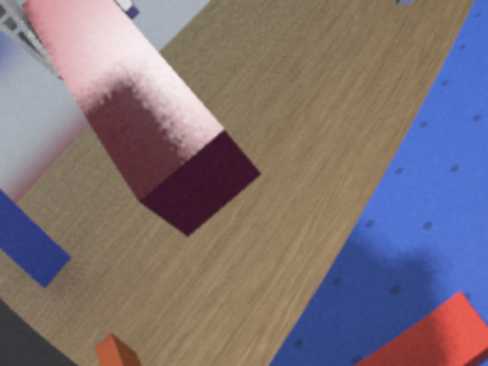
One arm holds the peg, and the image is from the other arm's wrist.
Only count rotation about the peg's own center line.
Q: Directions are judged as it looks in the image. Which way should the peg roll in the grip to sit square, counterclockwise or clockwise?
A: counterclockwise
